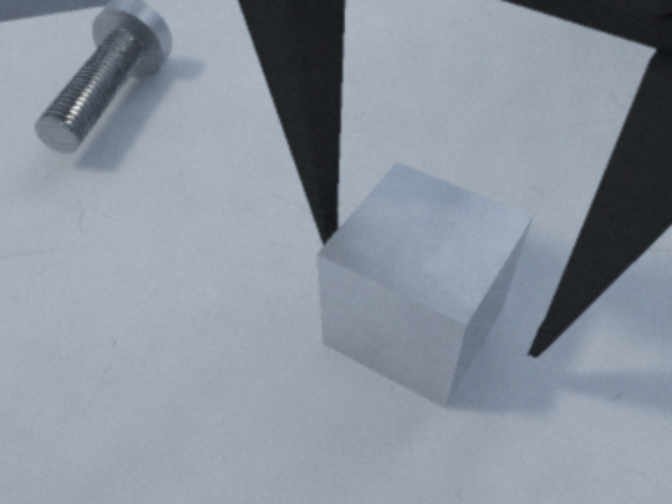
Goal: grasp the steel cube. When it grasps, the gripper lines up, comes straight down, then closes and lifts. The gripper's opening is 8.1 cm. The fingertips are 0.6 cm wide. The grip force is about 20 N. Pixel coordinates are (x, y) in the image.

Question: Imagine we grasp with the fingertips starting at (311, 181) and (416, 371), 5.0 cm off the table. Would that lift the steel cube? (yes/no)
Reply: no
